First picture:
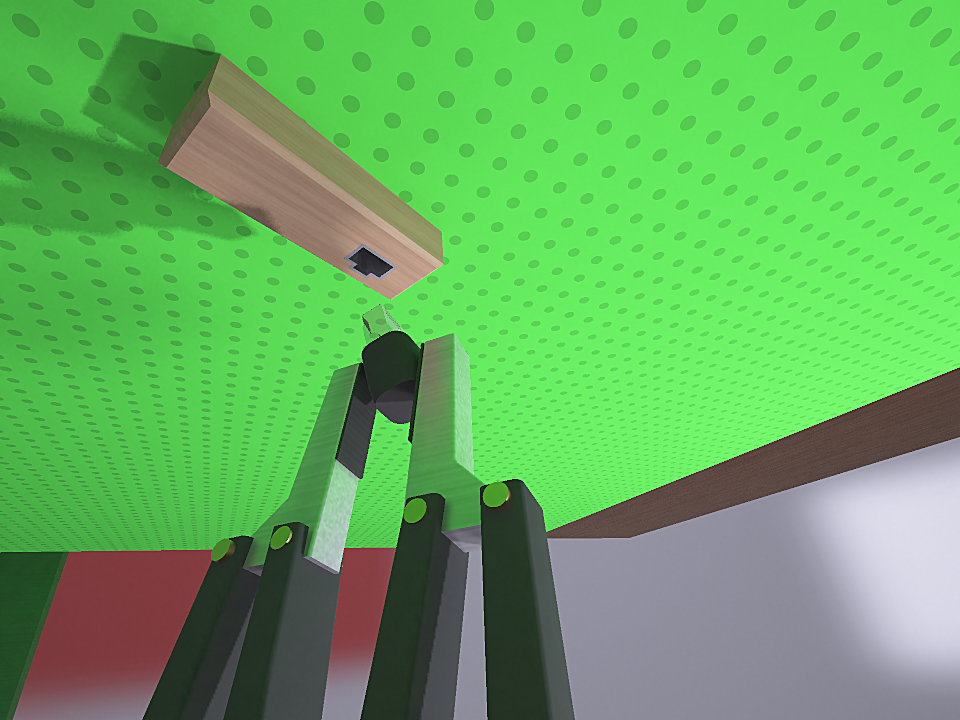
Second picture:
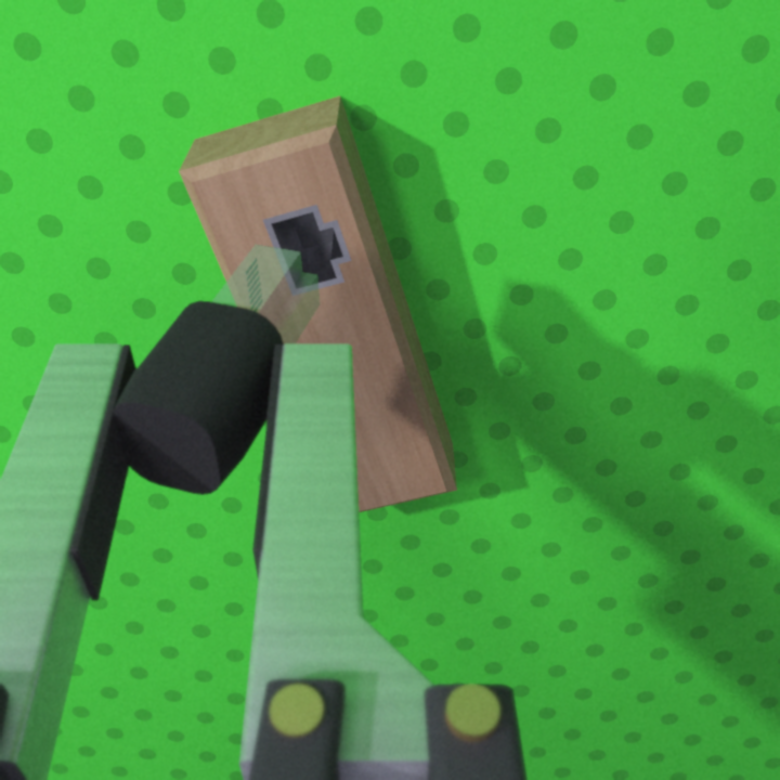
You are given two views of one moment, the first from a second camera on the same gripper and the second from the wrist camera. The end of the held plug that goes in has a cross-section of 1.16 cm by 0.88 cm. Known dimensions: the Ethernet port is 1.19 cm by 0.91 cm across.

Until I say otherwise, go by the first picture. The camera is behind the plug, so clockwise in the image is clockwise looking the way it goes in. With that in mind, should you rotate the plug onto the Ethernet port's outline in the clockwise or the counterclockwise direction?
Rotate it in the counterclockwise direction.
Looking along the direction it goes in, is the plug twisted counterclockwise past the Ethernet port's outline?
No.
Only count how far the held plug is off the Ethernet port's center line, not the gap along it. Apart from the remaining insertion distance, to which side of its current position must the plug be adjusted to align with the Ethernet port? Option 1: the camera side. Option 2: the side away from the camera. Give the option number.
1
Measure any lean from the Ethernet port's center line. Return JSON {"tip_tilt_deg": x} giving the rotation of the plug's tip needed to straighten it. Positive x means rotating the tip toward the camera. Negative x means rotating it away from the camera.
{"tip_tilt_deg": 18}
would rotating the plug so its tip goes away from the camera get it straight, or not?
no
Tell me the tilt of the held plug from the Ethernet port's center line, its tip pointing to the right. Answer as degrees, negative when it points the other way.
-10
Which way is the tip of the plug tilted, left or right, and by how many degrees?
Left, 10 degrees
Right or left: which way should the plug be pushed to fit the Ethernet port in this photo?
It should be pushed to the left.
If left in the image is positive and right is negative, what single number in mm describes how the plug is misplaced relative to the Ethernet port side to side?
-3.8 mm
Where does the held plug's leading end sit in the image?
(382, 321)
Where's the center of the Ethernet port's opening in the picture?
(371, 262)
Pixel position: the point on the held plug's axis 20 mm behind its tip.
(395, 365)
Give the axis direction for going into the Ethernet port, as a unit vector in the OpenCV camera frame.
[-0.09, -0.86, 0.50]
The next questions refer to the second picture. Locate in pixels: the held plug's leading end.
(282, 282)
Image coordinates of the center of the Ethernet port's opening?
(304, 251)
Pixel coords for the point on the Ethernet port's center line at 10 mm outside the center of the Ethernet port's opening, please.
(299, 279)
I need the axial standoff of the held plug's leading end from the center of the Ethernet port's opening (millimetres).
20.0
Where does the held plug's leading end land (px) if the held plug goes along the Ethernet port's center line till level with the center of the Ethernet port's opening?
(294, 223)
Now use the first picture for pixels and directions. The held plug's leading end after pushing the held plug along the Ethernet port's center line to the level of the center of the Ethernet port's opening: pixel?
(383, 270)
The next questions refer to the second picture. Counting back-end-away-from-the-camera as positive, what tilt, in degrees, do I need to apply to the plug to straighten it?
-13 degrees
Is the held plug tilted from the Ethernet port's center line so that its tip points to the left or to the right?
Right
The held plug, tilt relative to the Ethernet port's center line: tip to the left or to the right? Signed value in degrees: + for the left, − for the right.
-16
